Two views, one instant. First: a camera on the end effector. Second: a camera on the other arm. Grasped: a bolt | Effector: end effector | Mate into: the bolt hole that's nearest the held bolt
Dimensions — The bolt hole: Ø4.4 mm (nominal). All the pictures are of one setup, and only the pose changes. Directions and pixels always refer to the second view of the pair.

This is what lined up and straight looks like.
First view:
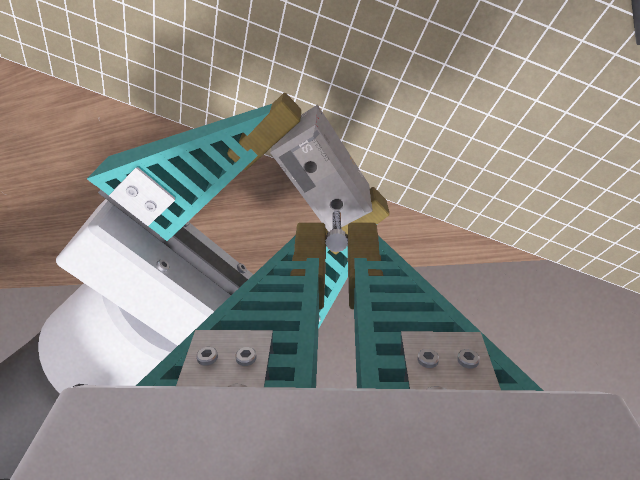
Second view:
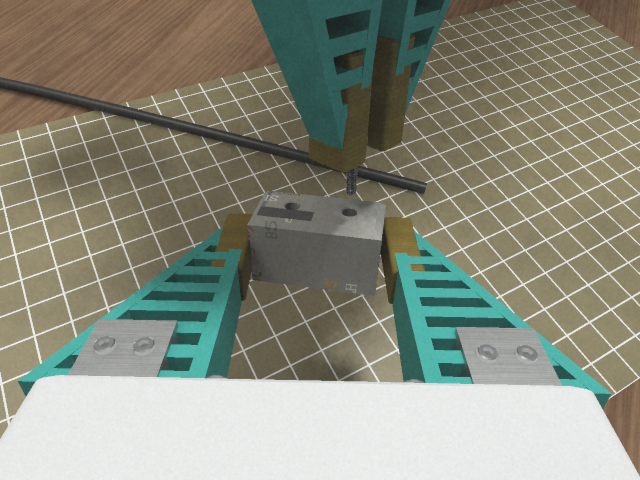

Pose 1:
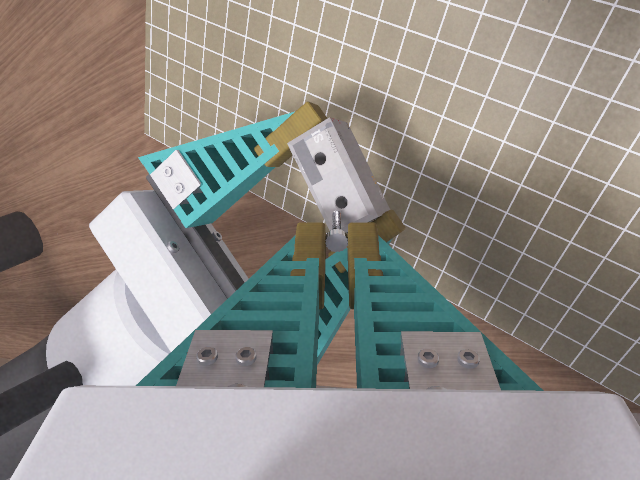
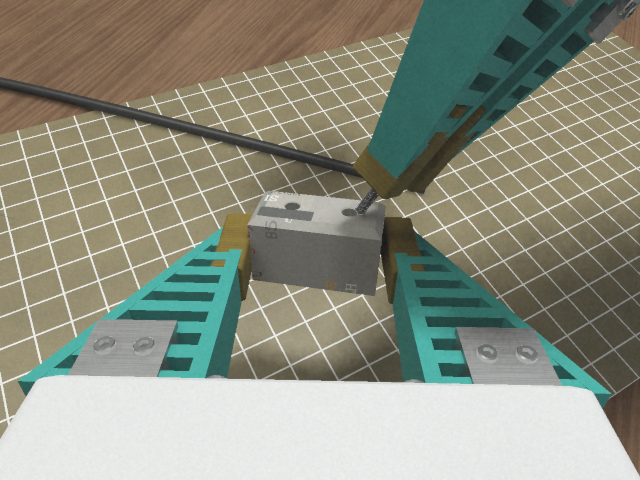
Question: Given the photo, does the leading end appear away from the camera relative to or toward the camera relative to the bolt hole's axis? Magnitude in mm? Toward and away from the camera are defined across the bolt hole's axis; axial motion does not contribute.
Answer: 2.8 mm toward
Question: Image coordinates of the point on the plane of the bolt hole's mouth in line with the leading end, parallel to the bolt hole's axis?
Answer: (358, 217)

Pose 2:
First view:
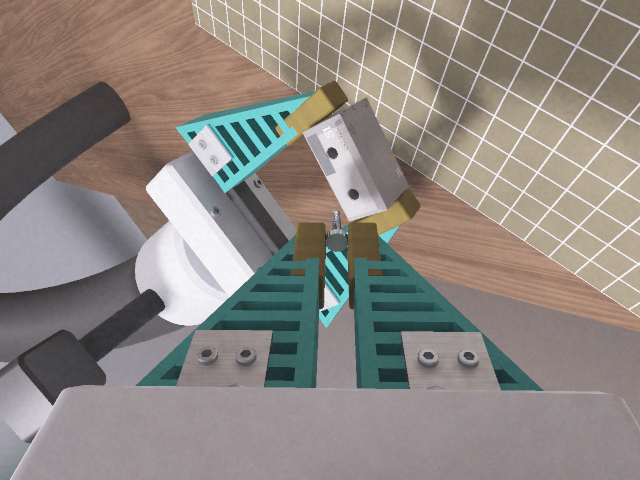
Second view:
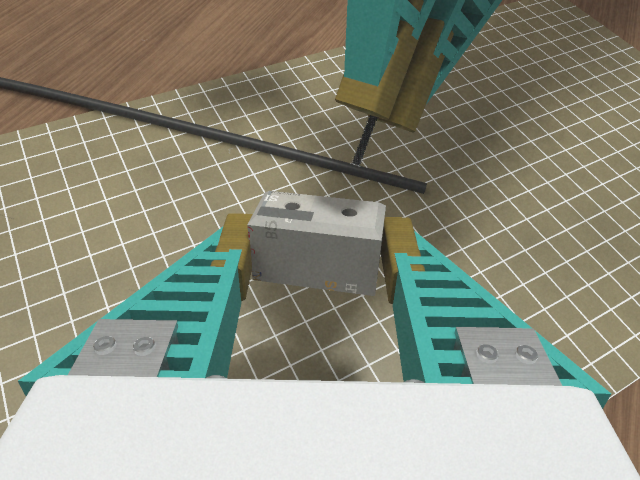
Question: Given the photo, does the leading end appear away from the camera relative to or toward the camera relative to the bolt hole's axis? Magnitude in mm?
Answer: 0.9 mm away
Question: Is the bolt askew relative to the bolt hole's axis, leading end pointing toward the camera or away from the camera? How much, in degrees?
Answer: 24° toward
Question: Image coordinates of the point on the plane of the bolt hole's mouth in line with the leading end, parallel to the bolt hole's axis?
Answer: (352, 210)

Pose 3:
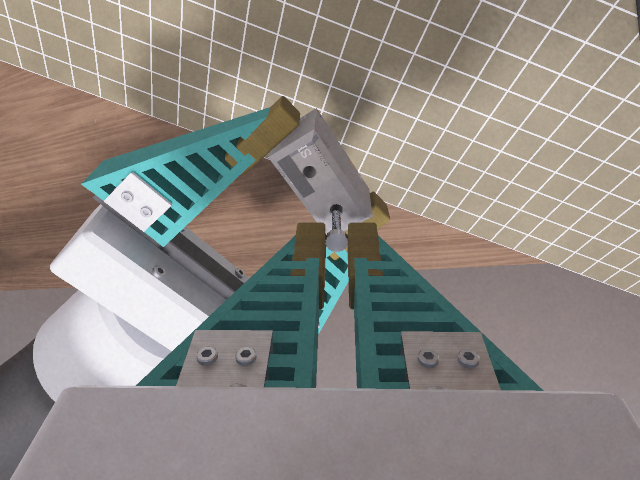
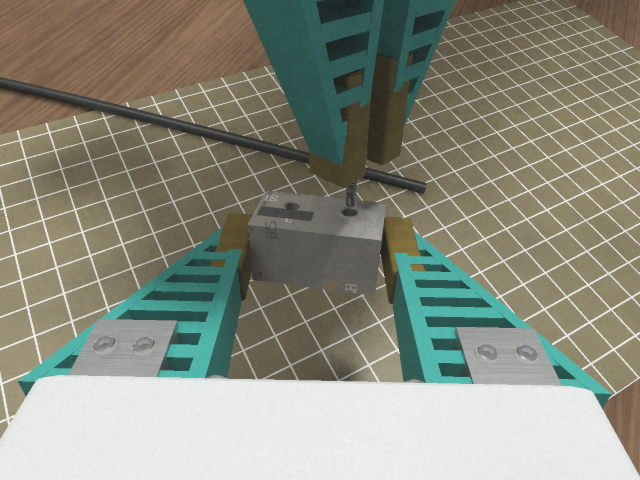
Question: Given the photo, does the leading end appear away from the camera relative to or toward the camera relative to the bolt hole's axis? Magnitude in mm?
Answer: 0.0 mm
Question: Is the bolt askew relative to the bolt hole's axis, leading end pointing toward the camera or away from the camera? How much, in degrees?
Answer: 0°
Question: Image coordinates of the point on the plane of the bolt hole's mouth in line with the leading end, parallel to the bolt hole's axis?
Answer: (349, 211)

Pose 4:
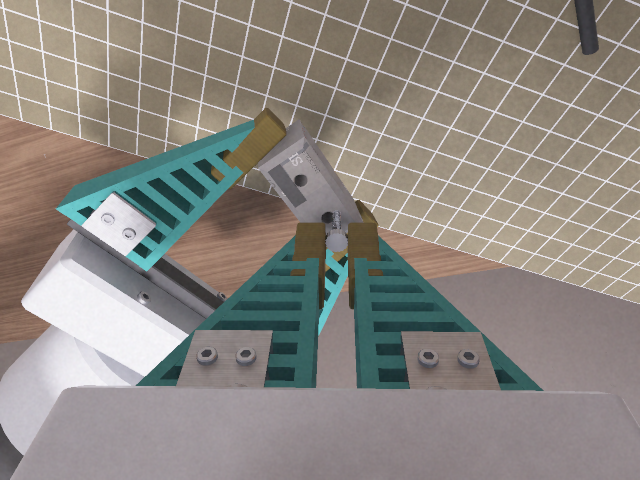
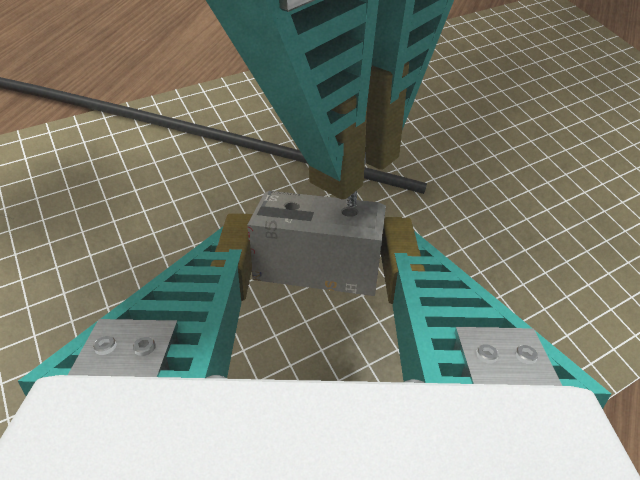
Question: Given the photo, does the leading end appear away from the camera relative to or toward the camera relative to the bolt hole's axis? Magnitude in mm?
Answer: 3.3 mm away
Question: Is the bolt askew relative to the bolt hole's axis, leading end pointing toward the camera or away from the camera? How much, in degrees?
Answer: 9° away
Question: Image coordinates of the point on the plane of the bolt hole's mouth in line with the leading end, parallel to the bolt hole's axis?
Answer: (351, 205)
